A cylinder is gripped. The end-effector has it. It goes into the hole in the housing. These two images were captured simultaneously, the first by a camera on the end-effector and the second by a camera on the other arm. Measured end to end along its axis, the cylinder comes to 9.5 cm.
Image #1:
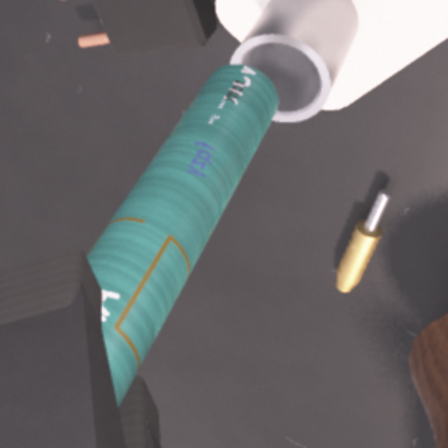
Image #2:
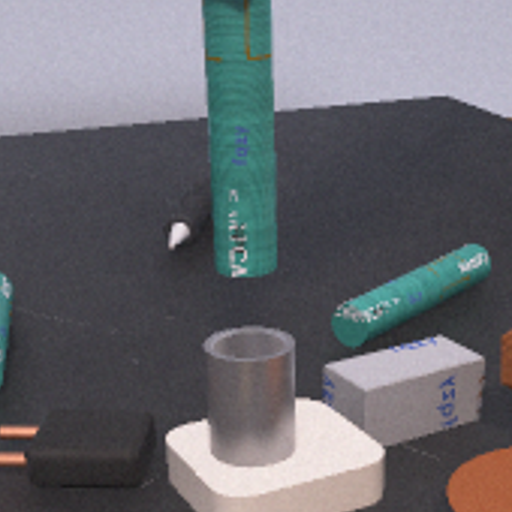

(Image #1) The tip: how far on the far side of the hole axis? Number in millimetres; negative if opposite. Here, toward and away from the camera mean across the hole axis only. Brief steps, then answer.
Image #1: tip at x=241, y=96, hole at x=278, y=79
Image #2: tip at x=246, y=267, hole at x=249, y=343
Let g be the gap along the axis, d the offset away from image #1's camera, and s the offset to the right in image #1
s ≈ -5.6 mm
In image #1 it looks 7.2 mm out along the axis: 0.58 g + 0.81 d + 0.02 s = 7.2
In image #2 it looks 21.2 mm out along the axis: 0.93 g - 0.25 d - 0.27 s = 21.2
Solving: g = 19.8 mm, d = -5.1 mm
Answer: -5.1

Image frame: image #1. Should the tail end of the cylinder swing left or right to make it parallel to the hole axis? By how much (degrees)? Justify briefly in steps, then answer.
Tip at x=241, y=96
50 mm back along its center line: x=155, y=238
If it were straight, that would be at x=155, y=238
The difference has a component of 0.0 px left
At about 5.43 px/mm, that's 0.0 / 5.43 = 0.0 mm
Its tail end leans asin(0.0 / 50) = 0° that way
Answer: 0 degrees

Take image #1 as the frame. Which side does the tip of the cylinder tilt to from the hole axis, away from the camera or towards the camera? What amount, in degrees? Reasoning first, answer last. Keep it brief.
Tip at x=241, y=96
50 mm back along its center line: x=155, y=238
If it were straight, that would be at x=155, y=238
The difference has a component of 0.0 px away from the camera
At about 3.43 px/mm, that's 0.0 / 3.43 = 0.0 mm
Its tail end leans asin(0.0 / 50) = 0° that way
Answer: 0 degrees

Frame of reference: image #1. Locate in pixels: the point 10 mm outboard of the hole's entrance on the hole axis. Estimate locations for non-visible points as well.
x=266, y=100

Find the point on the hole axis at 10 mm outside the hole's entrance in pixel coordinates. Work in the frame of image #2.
x=248, y=309

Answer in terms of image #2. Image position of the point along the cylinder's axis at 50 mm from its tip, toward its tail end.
x=239, y=75

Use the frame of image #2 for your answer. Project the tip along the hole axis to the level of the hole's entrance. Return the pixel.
x=248, y=333

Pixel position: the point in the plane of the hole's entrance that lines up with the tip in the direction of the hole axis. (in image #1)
x=267, y=54
